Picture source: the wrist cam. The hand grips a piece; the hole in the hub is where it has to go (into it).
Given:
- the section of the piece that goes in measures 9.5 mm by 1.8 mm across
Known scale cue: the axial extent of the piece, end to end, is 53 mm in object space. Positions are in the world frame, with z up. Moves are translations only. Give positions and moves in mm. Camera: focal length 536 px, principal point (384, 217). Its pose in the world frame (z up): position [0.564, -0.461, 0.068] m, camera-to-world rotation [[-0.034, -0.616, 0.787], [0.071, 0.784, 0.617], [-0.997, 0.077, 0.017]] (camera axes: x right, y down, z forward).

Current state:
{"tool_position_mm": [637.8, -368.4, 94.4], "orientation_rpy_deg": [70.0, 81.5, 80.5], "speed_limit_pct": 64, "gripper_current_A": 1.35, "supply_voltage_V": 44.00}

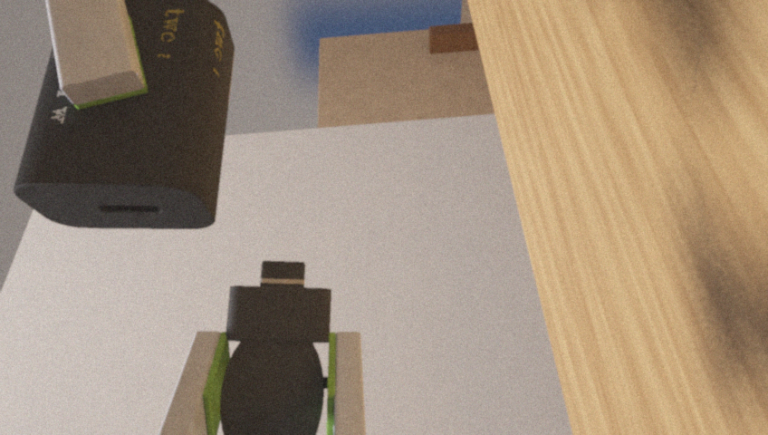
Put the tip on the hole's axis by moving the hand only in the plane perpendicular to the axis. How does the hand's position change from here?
[-10.9, -21.7, 23.1]

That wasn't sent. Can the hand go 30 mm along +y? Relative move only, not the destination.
[0.0, 30.0, 0.0]
